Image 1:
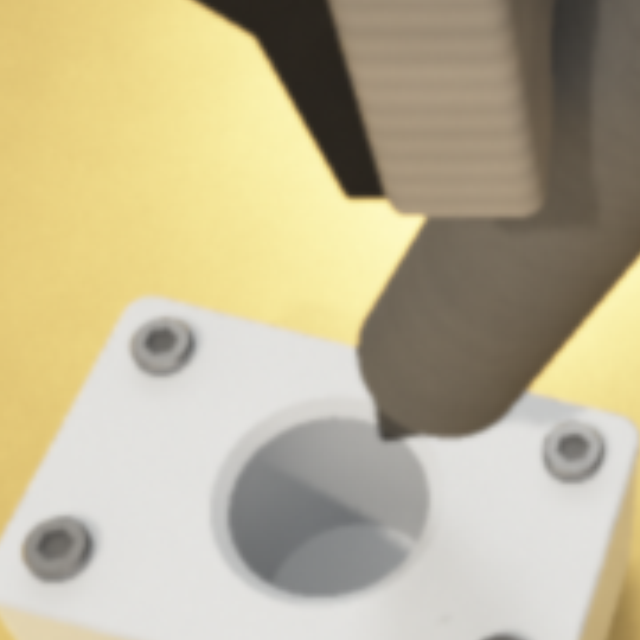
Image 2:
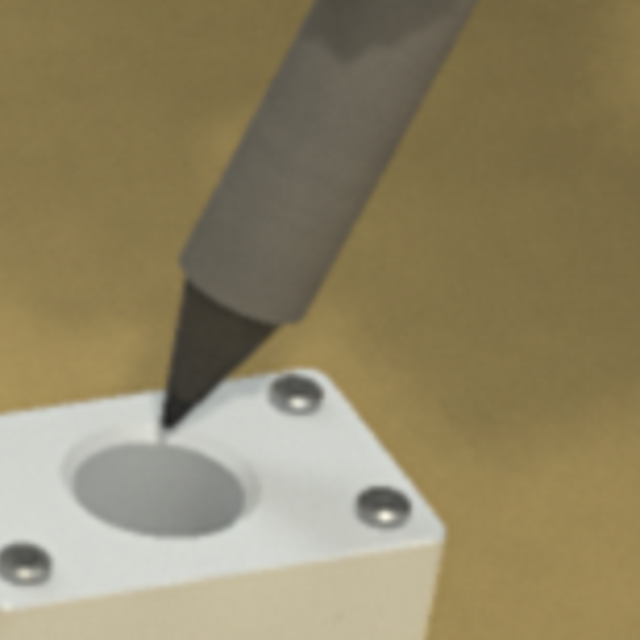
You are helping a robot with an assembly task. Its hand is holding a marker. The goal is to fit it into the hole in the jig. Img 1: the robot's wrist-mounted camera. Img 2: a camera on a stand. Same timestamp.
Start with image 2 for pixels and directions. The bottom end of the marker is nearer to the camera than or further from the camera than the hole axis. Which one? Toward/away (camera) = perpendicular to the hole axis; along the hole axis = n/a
Further

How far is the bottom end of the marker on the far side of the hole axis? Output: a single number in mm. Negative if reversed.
+7.2

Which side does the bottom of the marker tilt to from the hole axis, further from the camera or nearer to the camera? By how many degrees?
Nearer, 11 degrees

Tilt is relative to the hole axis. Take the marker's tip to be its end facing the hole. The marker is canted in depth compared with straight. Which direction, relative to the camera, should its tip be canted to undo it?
Away from the camera
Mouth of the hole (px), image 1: [328, 497]
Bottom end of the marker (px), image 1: [386, 434]
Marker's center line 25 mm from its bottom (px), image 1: [470, 318]
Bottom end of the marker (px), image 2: [165, 427]
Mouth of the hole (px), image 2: [160, 480]
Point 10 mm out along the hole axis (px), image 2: [173, 399]
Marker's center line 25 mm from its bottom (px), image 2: [276, 222]
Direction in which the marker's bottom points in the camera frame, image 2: [-0.35, 0.78, 0.51]
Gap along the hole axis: 1.7 mm
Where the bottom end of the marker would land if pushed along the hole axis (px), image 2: [163, 440]
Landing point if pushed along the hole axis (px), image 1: [388, 443]

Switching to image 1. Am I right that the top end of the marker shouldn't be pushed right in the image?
Yes

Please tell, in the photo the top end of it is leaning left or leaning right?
right
